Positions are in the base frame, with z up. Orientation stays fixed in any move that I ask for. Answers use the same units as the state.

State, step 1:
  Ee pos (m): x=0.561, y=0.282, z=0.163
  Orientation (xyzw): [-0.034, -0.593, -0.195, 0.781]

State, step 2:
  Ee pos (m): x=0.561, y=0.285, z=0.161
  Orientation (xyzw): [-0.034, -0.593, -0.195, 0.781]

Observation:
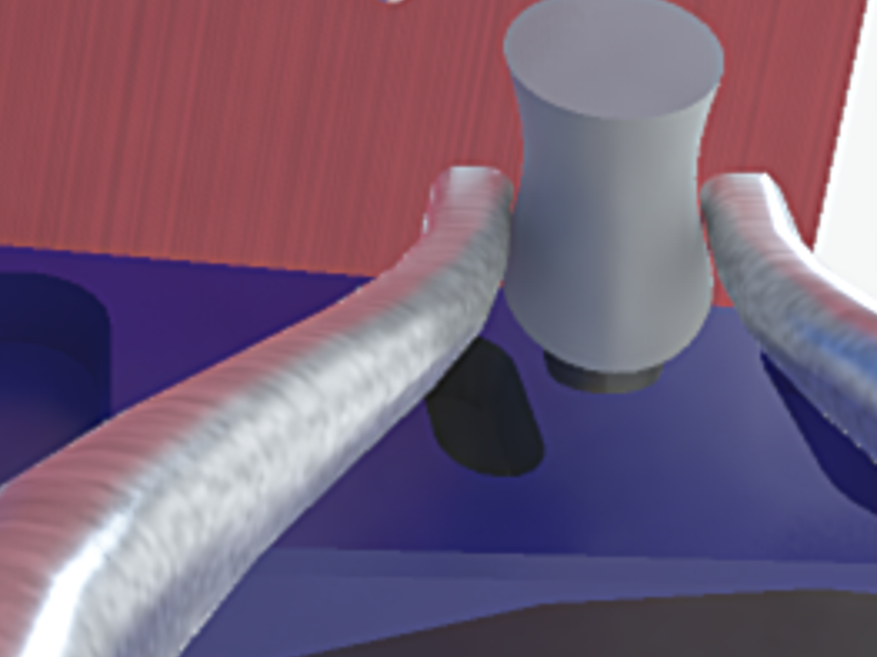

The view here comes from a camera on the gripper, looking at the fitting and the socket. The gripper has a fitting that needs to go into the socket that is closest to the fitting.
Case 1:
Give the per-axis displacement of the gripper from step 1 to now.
x=0.000, y=0.003, z=-0.002
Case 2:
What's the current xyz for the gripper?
x=0.561, y=0.285, z=0.161
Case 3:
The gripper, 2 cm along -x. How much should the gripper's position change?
x=-0.020, y=0.000, z=0.000
